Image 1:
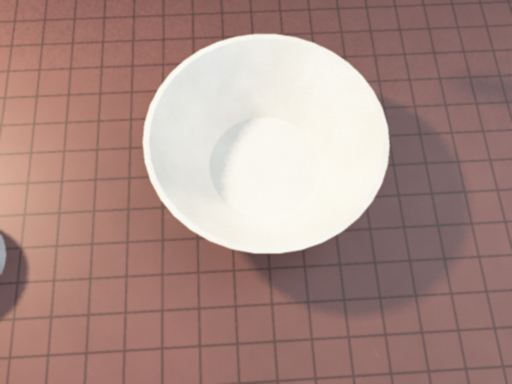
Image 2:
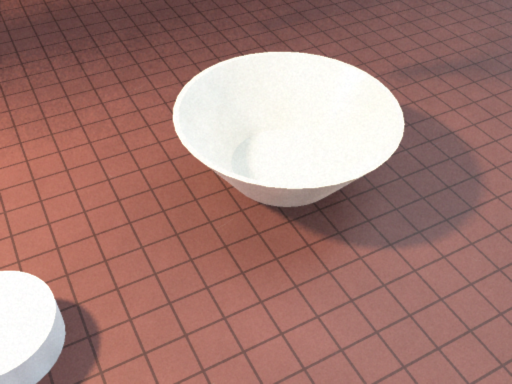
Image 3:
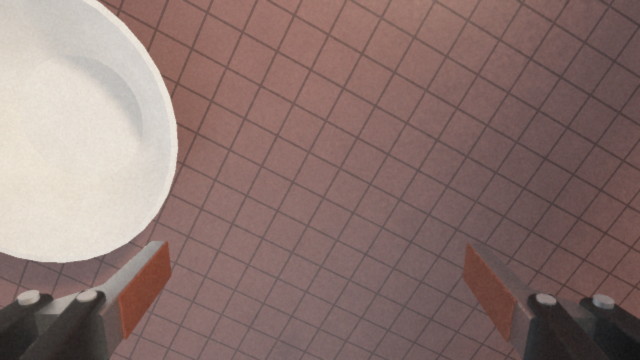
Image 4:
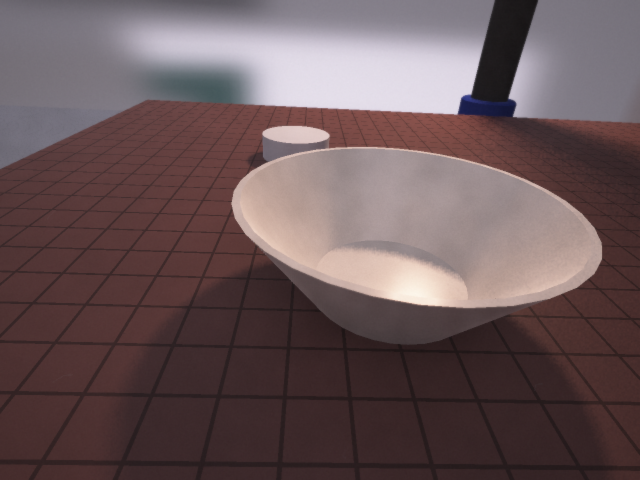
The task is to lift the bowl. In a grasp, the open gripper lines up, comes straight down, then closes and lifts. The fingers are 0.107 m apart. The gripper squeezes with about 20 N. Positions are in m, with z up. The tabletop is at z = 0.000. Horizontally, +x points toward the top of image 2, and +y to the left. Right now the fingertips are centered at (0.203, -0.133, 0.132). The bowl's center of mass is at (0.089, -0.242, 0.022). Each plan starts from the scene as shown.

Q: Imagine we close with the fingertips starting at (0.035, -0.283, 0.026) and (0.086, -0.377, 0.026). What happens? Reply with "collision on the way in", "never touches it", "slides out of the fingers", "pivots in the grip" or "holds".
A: collision on the way in

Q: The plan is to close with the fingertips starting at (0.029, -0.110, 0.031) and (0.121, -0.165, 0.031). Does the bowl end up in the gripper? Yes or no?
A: No

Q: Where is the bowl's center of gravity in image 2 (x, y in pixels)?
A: (285, 143)

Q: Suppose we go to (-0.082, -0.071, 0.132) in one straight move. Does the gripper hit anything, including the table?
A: No.
